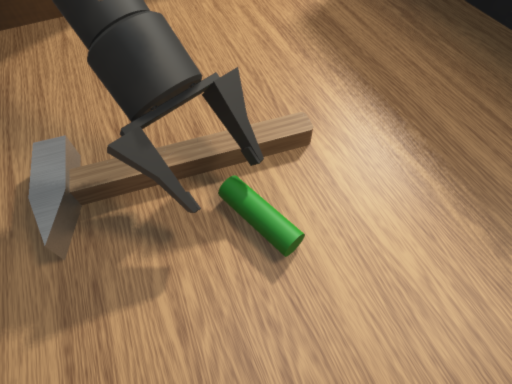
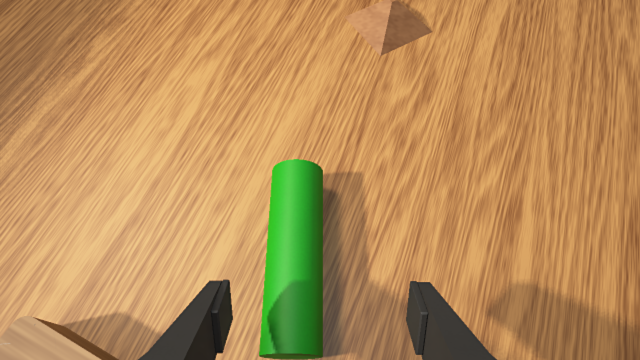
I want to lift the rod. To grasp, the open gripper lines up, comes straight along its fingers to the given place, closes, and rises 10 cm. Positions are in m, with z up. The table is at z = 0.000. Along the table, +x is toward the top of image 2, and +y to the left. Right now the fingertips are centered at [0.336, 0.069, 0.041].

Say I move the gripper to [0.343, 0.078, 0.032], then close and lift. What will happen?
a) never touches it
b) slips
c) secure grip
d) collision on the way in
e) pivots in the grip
a

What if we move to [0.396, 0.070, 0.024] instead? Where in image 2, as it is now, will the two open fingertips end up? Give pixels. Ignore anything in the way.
[249, 172] and [384, 173]

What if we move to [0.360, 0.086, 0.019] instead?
[207, 251] and [352, 252]

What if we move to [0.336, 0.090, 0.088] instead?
[108, 256] and [358, 258]
